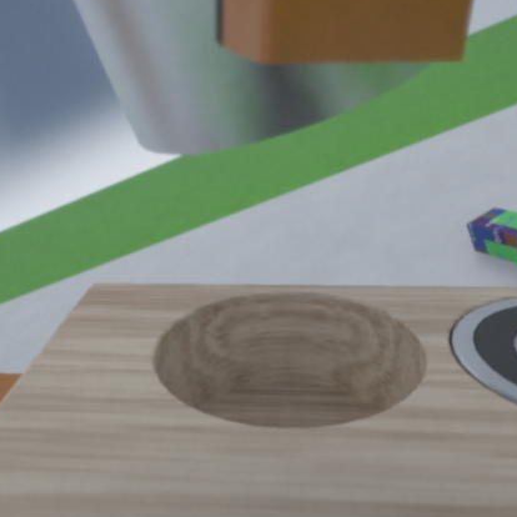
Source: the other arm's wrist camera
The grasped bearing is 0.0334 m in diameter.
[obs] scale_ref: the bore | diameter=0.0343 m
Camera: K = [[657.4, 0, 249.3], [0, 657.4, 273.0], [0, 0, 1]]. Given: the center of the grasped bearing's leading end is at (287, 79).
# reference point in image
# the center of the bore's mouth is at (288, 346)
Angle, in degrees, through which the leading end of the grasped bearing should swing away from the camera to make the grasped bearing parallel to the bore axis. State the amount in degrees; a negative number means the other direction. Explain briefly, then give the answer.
If it were straight, the grasped bearing would be seen about 84° from end-on
It's seen about 76° from end-on
Its back end leans 84 - 76 = 8° closer to the camera, so its leading end points farther from the camera
Final answer: -8
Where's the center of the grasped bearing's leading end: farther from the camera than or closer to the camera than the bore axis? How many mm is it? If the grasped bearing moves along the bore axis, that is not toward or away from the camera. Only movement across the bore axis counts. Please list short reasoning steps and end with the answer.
Leading end at (287, 79), bore at (288, 346)
Gap along the axis ≈ 33.4 mm
Pushed straight in, it lands at (288, 362)
Its miss has a component of 15.4 px closer to the camera
Scale that way ≈ 3.96 px/mm
Offset = 15.4 / 3.96 = 3.9 mm
Final answer: 3.9 mm closer
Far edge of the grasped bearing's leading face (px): (282, 46)
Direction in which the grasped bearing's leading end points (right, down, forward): [0.33, 0.82, 0.47]
